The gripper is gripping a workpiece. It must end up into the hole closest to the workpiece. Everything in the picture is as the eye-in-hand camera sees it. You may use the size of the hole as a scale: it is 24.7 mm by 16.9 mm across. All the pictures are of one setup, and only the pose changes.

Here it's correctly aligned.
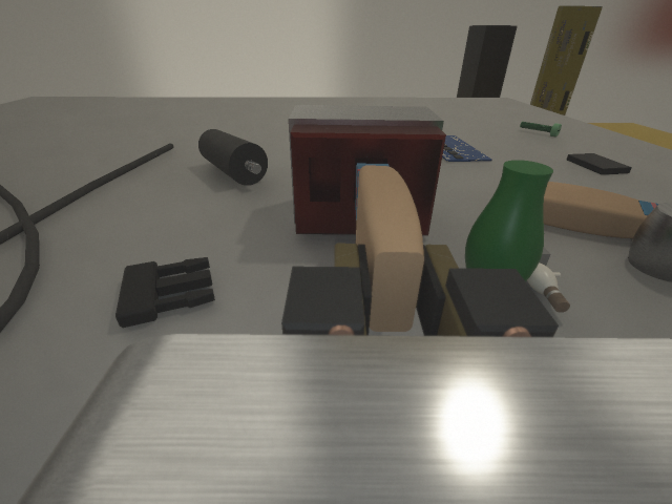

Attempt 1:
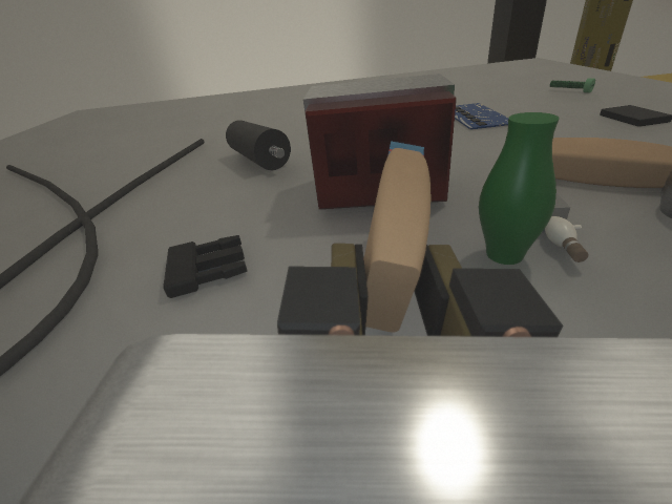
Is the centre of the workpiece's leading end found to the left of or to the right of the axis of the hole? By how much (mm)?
right, 7.0 mm

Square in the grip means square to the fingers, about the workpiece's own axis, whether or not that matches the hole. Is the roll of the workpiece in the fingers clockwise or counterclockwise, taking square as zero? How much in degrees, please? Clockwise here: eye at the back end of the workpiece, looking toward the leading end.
clockwise, 5 degrees

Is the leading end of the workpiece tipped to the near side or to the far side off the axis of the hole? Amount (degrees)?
near side, 4 degrees

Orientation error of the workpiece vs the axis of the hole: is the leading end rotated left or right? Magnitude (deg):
right, 10 degrees

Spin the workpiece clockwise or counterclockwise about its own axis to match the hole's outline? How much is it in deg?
counterclockwise, 12 degrees

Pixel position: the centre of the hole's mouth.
(384, 151)

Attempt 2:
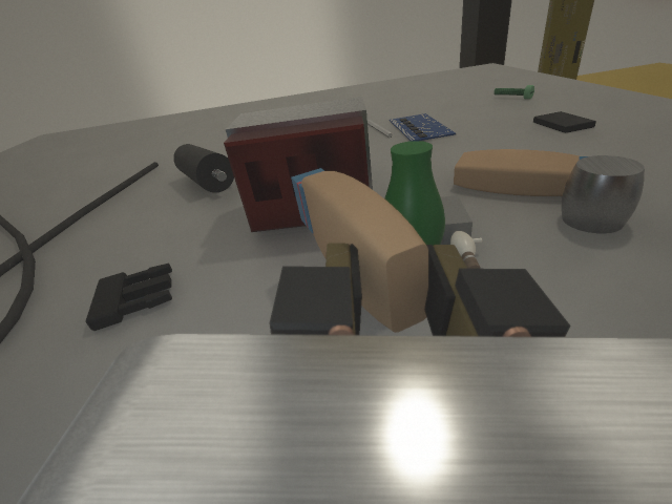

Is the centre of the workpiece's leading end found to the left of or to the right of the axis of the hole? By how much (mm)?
right, 4.8 mm

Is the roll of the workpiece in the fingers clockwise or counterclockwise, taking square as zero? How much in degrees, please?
counterclockwise, 10 degrees

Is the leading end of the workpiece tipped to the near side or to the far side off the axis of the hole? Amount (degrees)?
far side, 8 degrees

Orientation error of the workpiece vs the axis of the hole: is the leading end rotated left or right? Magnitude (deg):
left, 22 degrees

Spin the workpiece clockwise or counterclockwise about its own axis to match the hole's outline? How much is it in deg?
clockwise, 1 degree

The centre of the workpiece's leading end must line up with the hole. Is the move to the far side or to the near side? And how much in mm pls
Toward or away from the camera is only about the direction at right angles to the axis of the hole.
far side, 3.1 mm

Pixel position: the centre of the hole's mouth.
(304, 175)
